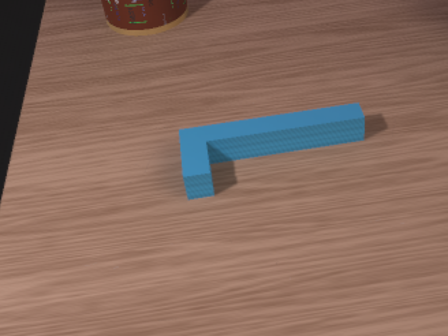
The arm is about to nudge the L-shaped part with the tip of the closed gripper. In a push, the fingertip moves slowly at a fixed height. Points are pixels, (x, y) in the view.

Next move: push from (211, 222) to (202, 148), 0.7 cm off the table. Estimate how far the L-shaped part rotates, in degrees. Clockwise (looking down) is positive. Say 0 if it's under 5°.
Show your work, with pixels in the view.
In the view, it goes mostly up.
The center of mass is at (257, 141).
The push's line passes left of the center of mass.
Pushing up, left of the center of mass, turns it clockwise.
Answer: 41
